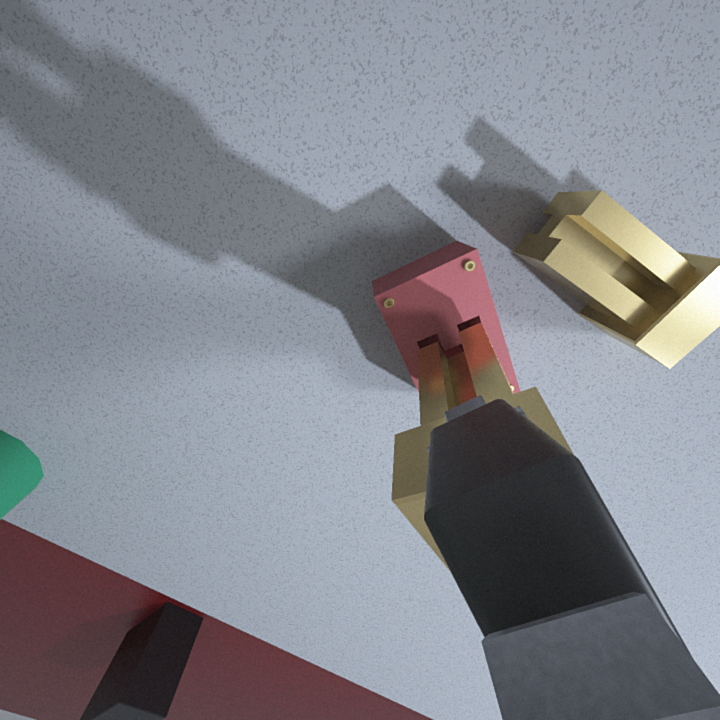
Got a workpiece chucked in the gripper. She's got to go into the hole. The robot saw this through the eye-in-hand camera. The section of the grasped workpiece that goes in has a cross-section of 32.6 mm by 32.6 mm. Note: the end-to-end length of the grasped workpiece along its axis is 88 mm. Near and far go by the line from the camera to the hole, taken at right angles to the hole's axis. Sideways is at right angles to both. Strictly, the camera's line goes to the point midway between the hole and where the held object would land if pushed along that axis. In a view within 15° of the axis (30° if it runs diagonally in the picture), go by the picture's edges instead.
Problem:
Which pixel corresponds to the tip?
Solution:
(461, 362)
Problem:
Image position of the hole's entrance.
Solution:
(457, 355)
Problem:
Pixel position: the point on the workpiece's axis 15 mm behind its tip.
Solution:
(465, 379)
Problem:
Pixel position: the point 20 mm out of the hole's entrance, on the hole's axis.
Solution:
(468, 374)
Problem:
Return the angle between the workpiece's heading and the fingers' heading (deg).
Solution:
10.1°
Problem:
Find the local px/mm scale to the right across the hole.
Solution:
2.0
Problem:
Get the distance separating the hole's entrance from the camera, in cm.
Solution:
17.6 cm
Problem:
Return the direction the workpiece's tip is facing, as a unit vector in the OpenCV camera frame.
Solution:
[0.13, -0.52, 0.84]
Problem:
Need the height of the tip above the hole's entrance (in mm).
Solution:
7.7 mm
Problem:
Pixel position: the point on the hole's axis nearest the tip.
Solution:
(461, 362)
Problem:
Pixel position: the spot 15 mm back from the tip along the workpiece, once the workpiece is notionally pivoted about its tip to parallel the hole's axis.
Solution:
(470, 377)
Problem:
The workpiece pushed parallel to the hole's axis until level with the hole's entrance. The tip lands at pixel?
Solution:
(457, 355)
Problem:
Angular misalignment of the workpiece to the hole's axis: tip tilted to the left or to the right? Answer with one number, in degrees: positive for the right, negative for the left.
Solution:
+9.2
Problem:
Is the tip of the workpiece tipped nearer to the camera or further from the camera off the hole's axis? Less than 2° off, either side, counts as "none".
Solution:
none
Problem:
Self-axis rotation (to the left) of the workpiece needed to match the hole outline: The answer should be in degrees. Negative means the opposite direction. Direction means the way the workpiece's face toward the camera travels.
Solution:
-5.7
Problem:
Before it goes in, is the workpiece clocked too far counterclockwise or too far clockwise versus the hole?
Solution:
counterclockwise
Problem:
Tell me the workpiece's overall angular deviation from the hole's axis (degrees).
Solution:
9.2°
